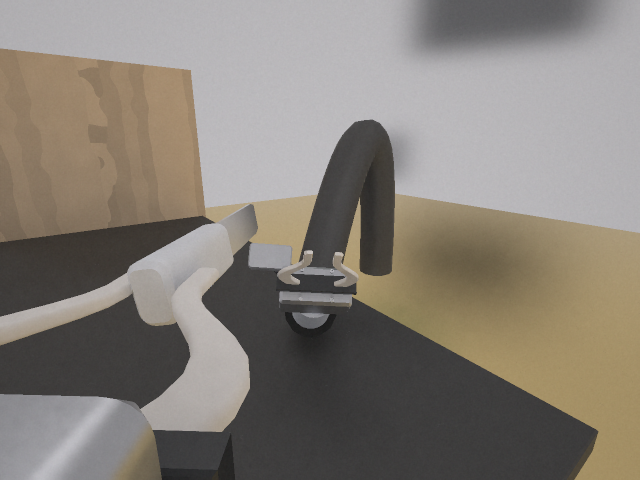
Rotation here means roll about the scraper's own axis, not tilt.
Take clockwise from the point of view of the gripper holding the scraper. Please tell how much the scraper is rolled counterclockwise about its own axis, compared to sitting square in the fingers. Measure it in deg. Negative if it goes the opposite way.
+8.3
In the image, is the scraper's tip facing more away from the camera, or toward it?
Away
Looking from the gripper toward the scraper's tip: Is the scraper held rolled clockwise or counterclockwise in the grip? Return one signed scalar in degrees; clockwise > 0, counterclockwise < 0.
-8.3
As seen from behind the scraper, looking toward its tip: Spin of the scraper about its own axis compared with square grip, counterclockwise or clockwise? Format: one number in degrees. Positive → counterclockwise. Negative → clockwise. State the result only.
+8.3
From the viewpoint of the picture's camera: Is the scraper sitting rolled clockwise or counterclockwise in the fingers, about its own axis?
Counterclockwise
